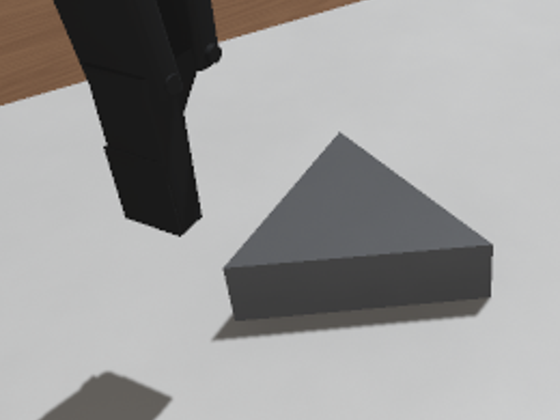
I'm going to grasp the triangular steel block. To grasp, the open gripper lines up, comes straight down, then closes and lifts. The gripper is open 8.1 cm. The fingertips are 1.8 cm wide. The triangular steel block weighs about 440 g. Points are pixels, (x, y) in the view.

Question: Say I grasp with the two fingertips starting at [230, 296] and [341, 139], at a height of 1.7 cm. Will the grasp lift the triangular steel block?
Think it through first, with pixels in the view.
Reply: Way in: clear.
The fingers overlap it by 0.5 cm from their tips.
Width at the pads: 7.2 cm
Once gripped, the pads press on it head-on.
Weight: about 440 g
Center of mass: [354, 235], 2.0 cm horizontally from the middle of where it's gripped
The pads can hold that.
Answer: Yes.
